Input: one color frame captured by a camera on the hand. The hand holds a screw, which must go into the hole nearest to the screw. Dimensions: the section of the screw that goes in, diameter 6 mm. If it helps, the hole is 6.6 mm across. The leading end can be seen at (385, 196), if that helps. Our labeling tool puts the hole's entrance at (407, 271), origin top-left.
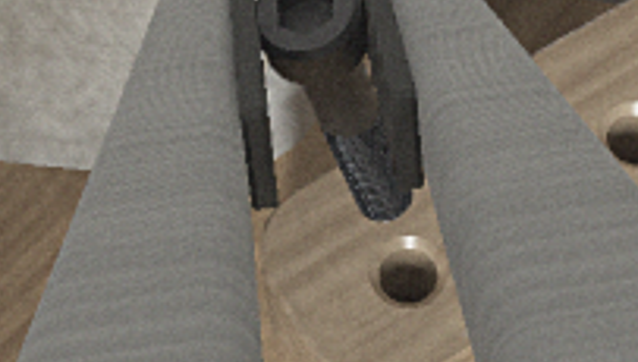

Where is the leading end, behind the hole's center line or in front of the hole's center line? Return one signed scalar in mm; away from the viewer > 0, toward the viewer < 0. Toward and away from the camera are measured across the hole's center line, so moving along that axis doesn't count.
-0.4
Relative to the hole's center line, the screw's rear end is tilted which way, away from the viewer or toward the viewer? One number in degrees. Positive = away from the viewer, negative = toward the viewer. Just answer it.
-1
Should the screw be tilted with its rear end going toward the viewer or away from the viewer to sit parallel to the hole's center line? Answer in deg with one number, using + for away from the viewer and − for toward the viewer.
+1
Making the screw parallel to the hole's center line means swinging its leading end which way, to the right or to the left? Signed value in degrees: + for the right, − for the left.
-10
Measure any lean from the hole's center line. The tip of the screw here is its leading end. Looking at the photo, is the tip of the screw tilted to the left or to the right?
To the right.
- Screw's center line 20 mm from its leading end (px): (344, 100)
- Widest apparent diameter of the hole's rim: 60 px
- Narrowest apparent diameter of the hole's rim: 55 px
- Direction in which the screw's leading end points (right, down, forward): [0.17, 0.54, 0.83]
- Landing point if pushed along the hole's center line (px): (387, 275)
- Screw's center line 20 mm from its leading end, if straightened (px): (382, 94)
